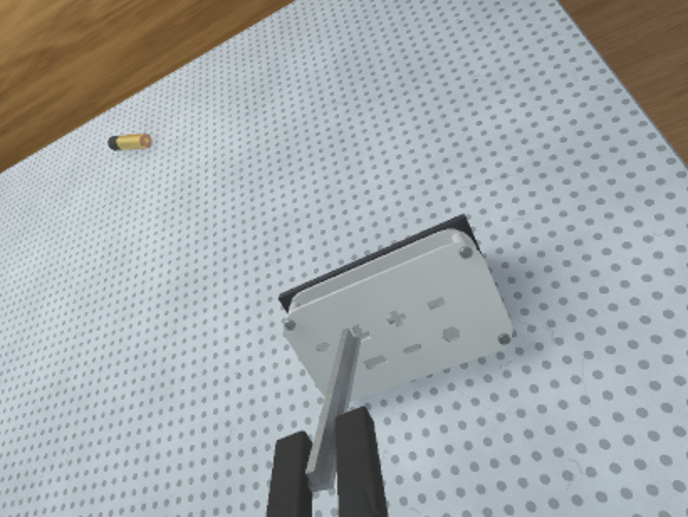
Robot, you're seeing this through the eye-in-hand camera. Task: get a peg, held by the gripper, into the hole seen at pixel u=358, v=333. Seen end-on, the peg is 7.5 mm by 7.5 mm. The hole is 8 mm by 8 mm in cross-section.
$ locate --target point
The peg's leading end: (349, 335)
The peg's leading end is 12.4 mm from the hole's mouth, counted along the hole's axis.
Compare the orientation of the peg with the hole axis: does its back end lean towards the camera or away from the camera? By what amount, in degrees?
away, 3 deg
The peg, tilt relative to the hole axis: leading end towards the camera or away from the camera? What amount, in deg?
towards, 3 deg
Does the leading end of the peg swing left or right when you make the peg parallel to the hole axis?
left
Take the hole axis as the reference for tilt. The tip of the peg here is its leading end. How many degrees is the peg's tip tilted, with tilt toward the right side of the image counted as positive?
6°
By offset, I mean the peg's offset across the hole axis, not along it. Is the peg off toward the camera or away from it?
toward
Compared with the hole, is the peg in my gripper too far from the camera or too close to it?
It's too close to the camera.
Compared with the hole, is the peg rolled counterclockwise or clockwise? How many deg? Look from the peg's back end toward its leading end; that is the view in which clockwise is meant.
Hard to tell from this view: probably between 23 deg clockwise and 5 deg counterclockwise. A closer look or another angle would help.
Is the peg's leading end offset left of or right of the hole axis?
left
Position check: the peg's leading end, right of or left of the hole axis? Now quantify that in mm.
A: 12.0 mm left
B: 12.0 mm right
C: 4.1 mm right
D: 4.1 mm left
D
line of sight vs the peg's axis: 37 deg
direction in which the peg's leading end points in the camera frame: [0.20, -0.43, 0.88]
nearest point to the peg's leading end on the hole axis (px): (358, 349)
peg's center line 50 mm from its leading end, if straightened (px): (343, 425)
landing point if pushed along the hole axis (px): (350, 319)
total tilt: 6 deg
